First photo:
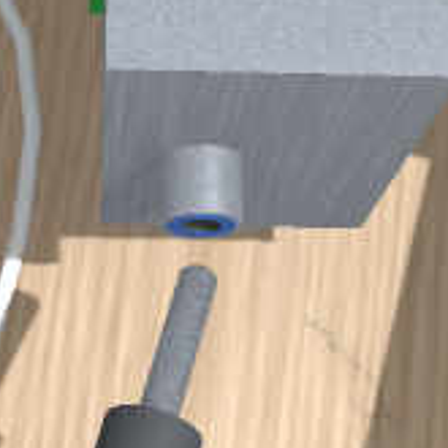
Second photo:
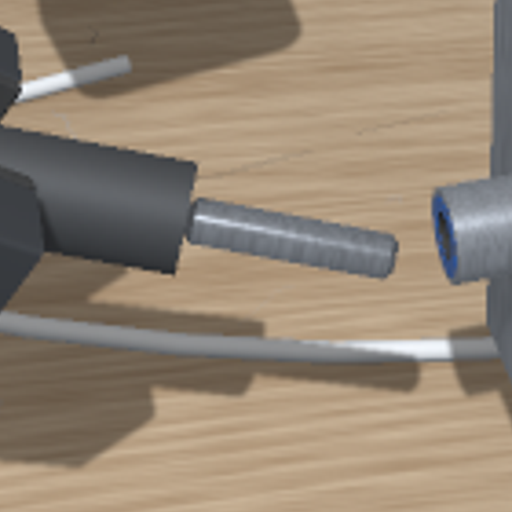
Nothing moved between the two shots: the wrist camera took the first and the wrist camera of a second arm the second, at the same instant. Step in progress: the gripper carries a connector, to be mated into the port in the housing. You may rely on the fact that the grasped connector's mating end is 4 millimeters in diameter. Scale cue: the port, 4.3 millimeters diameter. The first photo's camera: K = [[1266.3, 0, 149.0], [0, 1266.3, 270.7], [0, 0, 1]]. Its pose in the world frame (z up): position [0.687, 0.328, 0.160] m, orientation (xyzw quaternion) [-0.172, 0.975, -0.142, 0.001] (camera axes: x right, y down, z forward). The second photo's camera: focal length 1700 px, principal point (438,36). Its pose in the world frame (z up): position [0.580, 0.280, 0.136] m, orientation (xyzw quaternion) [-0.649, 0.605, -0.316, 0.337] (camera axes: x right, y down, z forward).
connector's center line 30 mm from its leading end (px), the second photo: (45,192)
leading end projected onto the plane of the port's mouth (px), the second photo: (444,248)
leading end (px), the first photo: (200,272)
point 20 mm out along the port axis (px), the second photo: (214,278)
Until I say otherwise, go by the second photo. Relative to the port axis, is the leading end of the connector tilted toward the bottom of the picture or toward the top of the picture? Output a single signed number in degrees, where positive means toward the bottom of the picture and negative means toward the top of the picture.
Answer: +21
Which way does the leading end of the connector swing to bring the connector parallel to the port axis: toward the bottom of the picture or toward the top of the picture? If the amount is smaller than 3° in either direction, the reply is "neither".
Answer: up
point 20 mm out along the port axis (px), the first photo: (202,420)
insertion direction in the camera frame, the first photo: [0.00, -0.96, 0.28]
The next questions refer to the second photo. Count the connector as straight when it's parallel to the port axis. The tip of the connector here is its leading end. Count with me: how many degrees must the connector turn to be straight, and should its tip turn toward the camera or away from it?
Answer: 3 degrees, away from the camera.
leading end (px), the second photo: (394,258)
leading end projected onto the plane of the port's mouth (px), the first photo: (199,230)
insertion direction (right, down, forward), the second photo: [0.96, -0.15, 0.22]
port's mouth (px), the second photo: (444,236)
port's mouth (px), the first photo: (200,226)
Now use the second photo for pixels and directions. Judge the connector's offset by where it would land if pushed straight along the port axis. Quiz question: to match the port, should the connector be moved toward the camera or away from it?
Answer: Toward it
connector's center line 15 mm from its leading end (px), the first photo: (161,401)
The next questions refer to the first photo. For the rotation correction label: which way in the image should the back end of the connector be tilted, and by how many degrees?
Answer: Right, 15°
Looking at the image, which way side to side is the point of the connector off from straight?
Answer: Right
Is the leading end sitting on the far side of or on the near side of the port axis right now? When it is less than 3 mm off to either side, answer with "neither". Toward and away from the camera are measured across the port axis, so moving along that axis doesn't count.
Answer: neither
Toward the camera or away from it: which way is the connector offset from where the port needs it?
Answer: Away
